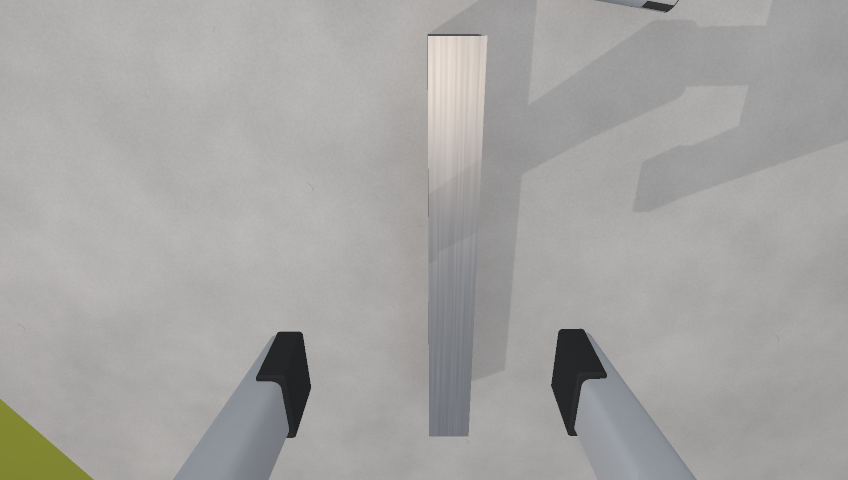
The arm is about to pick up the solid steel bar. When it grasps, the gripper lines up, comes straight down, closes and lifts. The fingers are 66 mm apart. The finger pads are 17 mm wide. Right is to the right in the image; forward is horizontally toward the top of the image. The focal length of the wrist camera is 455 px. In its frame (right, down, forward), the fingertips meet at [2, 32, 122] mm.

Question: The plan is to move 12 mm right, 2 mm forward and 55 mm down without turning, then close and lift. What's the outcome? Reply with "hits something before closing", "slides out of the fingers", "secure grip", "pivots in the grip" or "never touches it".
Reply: secure grip

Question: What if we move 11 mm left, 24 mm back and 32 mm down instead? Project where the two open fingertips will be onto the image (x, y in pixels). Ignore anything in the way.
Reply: [306, 353] and [492, 351]

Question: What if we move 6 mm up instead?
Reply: [301, 376] and [560, 374]

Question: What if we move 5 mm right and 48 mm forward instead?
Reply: [307, 188] and [604, 184]

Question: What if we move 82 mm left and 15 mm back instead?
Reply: [24, 401] and [256, 399]

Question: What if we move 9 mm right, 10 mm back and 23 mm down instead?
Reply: [356, 339] and [560, 337]

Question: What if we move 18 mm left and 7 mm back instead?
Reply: [243, 380] and [483, 378]

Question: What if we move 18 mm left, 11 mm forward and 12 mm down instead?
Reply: [248, 302] and [482, 300]
